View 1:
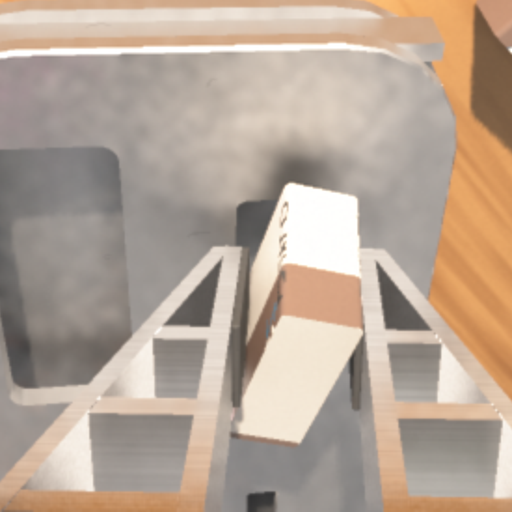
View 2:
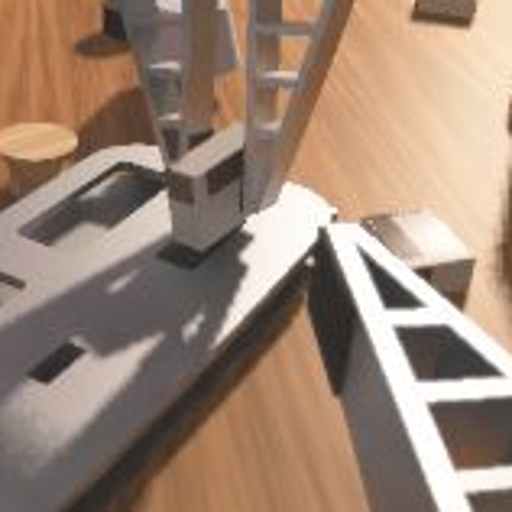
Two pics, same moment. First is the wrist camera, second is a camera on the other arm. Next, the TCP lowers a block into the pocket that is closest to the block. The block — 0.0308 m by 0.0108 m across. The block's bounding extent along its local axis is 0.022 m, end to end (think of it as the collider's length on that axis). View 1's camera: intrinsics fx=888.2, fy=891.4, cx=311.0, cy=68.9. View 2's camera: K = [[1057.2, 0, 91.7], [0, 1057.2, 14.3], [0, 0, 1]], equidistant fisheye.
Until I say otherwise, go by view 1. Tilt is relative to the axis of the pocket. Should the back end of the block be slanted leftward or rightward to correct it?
It should be slanted rightward.
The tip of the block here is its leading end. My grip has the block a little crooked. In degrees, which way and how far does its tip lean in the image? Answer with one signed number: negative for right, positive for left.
-9°
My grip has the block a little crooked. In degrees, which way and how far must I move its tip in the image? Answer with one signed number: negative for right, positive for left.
9°
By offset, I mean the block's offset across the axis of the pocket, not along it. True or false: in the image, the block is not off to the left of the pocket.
True
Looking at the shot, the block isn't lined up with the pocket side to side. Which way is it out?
Right
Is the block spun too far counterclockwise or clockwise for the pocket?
Clockwise
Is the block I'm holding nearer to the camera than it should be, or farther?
It's nearer than it should be.
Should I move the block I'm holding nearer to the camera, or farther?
I should move it farther.
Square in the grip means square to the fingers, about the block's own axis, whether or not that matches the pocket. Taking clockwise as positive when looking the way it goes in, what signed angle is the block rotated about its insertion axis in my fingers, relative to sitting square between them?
15°
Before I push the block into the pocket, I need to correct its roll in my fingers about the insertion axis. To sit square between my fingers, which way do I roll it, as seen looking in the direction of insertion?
Counterclockwise
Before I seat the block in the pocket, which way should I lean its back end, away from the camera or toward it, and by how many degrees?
Toward the camera, by 6 degrees.
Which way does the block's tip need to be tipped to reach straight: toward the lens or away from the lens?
Away from the lens, by 6°.
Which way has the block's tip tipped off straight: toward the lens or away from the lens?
Toward the lens, by 6°.
